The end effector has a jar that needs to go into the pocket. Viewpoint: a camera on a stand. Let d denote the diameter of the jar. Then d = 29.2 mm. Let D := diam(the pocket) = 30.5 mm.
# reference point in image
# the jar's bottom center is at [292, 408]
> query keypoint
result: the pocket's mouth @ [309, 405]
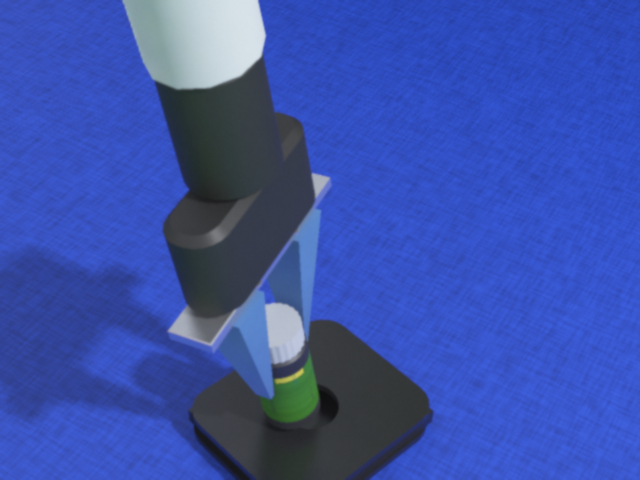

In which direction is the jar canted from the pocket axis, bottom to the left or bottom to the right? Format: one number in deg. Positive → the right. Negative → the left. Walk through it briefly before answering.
Bottom at [292, 408]
50 mm back along its center line: [277, 346]
If it were straight, that would be at [293, 342]
The difference has a component of 15.9 px to the left
At about 2.07 px/mm, that's 15.9 / 2.07 = 7.7 mm
Its tail end leans asin(7.7 / 50) = 9° that way, so its bottom points to the right
Answer: +9

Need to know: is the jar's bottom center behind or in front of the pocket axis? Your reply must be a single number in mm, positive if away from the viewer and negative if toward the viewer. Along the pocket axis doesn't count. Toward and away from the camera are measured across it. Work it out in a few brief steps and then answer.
Bottom at [292, 408], pocket at [309, 405]
Gap along the axis ≈ 4.3 mm
Pushed straight in, it lands at [292, 413]
Its miss has a component of 8.2 px toward the viewer
Scale that way ≈ 1.52 px/mm
Offset = 8.2 / 1.52 = 5.4 mm
Answer: -5.4

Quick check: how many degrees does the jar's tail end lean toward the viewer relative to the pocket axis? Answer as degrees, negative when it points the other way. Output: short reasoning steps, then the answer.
If it were straight, the jar would be seen about 39° from end-on
It's seen about 37° from end-on
Its tail end leans 39 - 37 = 2° toward the viewer, so its bottom points away from the viewer
Answer: +2
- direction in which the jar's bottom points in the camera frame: [0.12, 0.70, 0.70]
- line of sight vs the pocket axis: 39 degrees
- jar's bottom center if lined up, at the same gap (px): [310, 400]
